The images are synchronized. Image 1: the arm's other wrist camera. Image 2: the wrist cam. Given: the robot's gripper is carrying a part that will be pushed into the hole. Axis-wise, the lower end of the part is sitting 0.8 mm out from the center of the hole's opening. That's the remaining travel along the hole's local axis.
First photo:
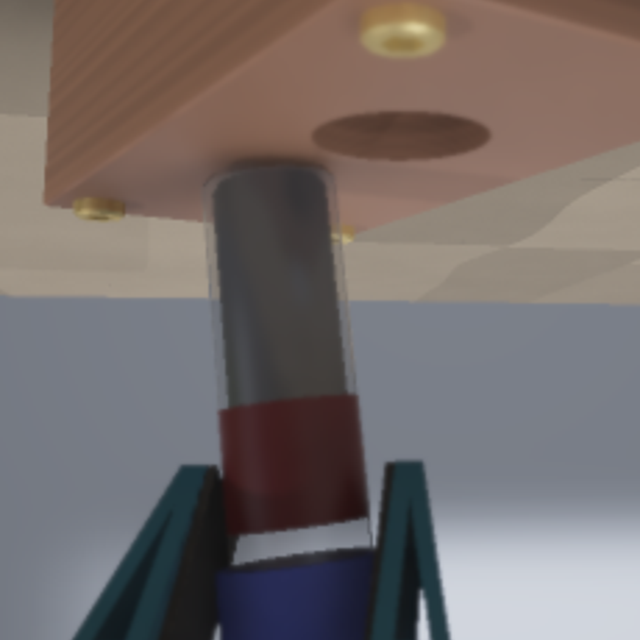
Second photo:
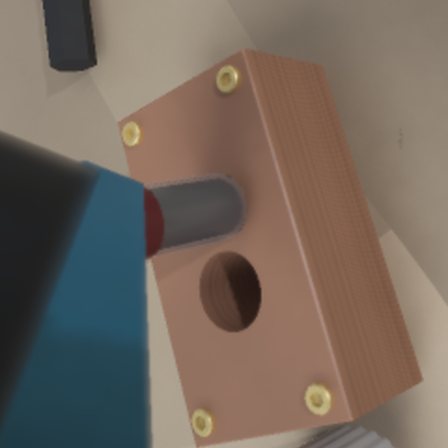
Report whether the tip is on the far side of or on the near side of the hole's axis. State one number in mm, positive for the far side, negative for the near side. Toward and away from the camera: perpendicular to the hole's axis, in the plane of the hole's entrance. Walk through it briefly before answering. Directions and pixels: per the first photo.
The first photo: tip at (268, 176), hole at (401, 137)
The second photo: tip at (224, 205), hole at (229, 291)
Let g be the gap along the axis, d the offset away from the first photo's camera, and s the offset to the right in the first photo
s ≈ -14.0 mm
In the first photo it looks 4.2 mm out along the axis: 0.96 g + 0.27 d + 0.02 s = 4.2
In the second photo it looks -18.8 mm across the axis (down is positive): -0.83 d + 0.55 s = -18.8
Solving: g = 0.9 mm, d = 13.4 mm
Answer: 13.4

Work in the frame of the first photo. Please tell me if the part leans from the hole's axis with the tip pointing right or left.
left
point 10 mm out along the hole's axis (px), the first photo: (402, 235)
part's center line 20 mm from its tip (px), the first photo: (284, 355)
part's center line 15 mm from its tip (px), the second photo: (176, 215)
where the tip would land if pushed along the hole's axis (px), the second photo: (227, 205)
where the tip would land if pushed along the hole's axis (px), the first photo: (268, 169)
